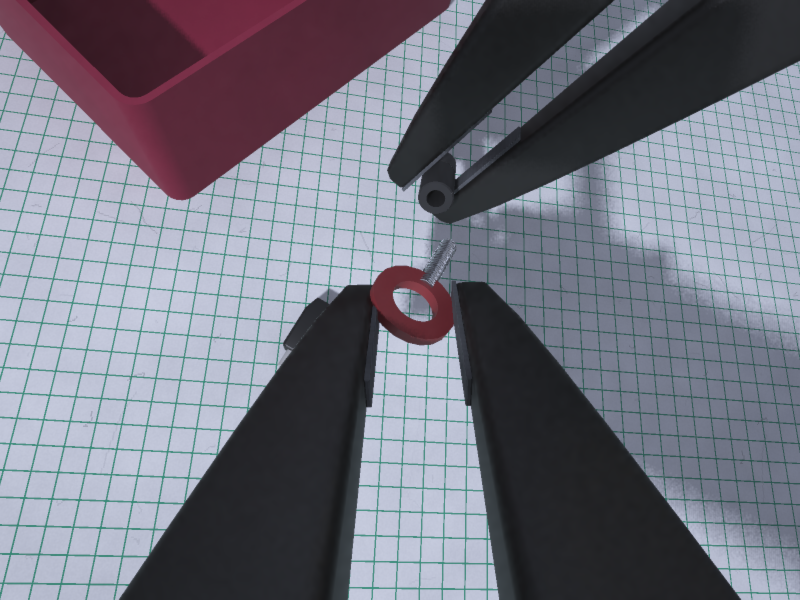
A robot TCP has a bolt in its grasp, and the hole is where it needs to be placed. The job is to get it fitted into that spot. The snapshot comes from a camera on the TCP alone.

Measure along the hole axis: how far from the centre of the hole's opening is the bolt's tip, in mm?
17.0 mm
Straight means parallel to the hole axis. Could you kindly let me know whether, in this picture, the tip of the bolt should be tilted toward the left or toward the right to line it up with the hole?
The tip should be tilted toward the left.
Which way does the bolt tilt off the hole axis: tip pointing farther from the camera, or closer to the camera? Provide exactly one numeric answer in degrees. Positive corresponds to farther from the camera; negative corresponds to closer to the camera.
-1
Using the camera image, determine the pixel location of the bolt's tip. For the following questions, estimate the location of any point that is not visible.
(448, 245)
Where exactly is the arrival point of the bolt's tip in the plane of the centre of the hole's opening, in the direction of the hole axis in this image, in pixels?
(451, 215)
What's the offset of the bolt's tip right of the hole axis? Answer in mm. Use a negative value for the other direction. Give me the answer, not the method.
5.2
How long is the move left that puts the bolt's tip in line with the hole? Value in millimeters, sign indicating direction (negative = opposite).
5.2
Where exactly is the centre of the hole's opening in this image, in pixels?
(435, 198)
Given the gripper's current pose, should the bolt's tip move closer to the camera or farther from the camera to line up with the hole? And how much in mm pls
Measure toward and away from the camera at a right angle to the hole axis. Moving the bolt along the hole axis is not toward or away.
5.2 mm closer
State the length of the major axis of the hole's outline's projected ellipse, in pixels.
19
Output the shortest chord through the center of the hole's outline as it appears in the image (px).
17
